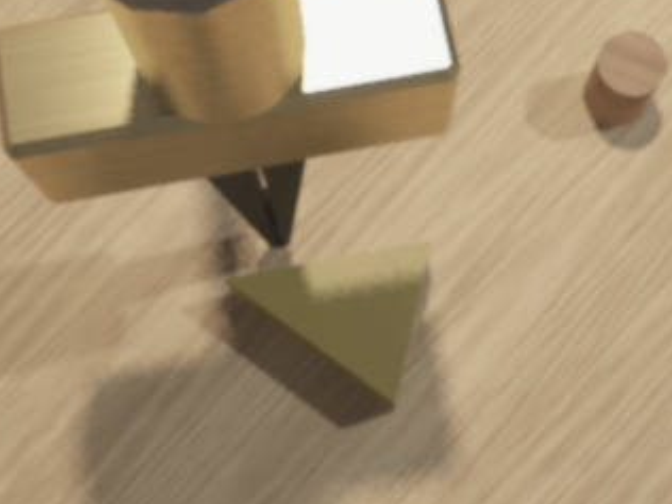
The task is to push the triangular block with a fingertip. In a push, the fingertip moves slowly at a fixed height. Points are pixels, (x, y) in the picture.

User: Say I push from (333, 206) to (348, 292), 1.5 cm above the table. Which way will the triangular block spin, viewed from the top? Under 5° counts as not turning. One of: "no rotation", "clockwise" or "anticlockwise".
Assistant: no rotation
